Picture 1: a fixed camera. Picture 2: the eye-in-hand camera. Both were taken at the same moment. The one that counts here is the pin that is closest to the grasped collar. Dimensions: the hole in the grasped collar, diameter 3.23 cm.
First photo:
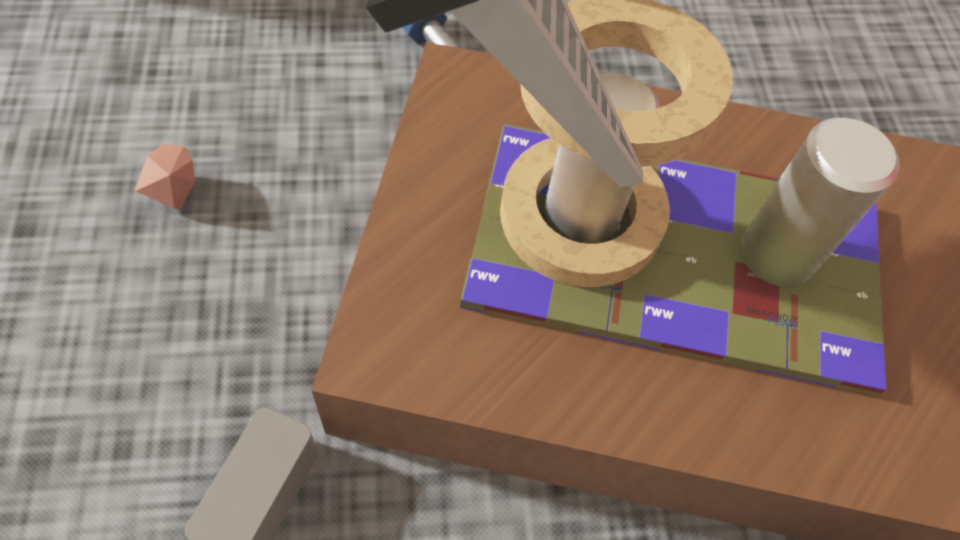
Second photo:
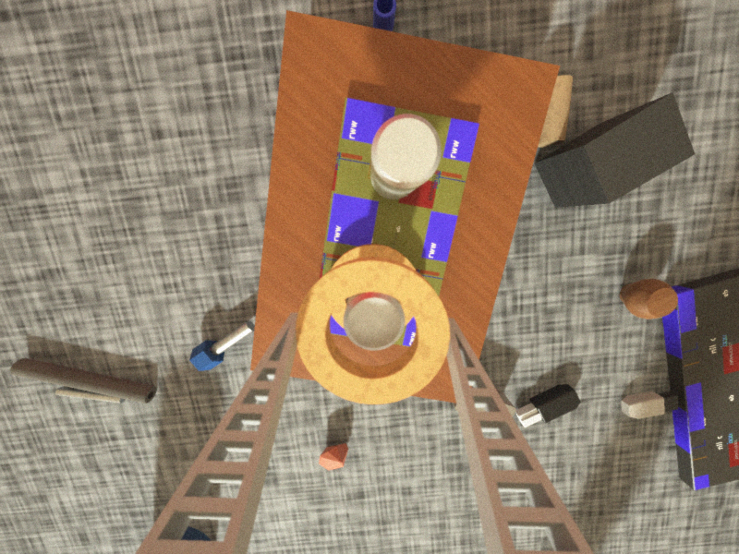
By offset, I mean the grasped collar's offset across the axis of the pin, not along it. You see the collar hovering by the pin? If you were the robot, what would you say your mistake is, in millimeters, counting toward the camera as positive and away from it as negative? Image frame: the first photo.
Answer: -0.7 mm
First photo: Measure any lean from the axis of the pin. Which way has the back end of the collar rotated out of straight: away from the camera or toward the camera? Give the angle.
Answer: Away from the camera, 3°
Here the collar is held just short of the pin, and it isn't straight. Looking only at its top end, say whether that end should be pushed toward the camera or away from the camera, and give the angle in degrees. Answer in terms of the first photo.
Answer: Toward the camera, 3°
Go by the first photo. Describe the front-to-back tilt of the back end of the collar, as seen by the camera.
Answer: Leaning away from the camera
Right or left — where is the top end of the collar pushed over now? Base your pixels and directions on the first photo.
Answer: It is pushed over to the left.
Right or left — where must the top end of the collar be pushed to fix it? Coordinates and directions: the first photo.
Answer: It must be pushed to the right.
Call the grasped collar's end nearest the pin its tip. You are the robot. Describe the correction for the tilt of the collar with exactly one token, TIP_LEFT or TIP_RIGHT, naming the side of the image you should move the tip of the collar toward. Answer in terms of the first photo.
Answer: TIP_LEFT
